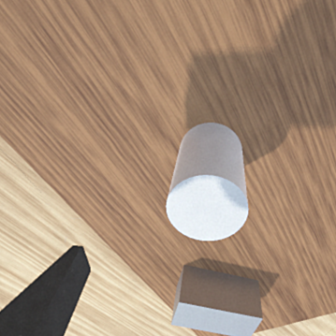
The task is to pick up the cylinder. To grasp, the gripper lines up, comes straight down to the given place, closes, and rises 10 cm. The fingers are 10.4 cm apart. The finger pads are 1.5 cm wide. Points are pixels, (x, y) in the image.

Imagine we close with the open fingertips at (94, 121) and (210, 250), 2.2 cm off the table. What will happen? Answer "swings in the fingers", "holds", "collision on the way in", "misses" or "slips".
misses
